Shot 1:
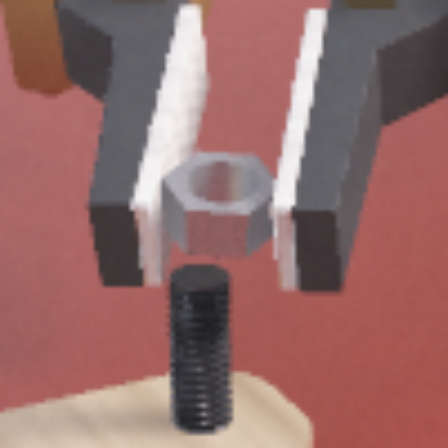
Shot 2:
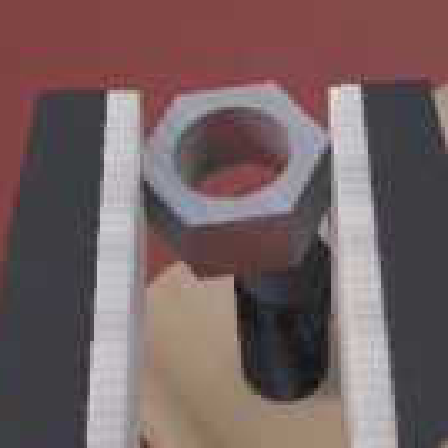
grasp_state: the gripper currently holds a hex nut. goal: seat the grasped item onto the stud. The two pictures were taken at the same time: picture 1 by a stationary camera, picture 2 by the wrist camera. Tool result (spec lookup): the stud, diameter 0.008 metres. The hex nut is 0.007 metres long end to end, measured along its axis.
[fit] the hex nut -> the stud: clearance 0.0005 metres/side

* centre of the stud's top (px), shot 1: x=199, y=275
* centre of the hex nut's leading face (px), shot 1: x=220, y=227
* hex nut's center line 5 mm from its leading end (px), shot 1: x=221, y=194
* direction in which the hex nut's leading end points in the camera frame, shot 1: [-0.09, 0.83, 0.56]
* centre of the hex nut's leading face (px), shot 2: x=242, y=209
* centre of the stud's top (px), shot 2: x=282, y=262
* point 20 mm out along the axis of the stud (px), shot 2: x=279, y=140
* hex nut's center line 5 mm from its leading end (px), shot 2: x=234, y=167
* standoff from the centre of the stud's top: 7.1 mm
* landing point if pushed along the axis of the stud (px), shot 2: x=244, y=249
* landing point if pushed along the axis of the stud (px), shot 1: x=221, y=280

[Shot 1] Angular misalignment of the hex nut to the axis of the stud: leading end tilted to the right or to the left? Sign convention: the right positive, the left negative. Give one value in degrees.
-2.5

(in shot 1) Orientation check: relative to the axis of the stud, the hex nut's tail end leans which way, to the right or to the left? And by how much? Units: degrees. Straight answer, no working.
right, 2.5°

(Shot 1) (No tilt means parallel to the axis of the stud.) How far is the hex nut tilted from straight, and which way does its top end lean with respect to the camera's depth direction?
12.6 degrees, top end toward the camera

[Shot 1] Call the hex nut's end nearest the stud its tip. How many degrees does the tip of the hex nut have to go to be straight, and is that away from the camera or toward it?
12.6°, toward the camera

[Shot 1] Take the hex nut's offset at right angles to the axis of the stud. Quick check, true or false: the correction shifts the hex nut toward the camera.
False

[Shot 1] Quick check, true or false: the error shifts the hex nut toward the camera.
True
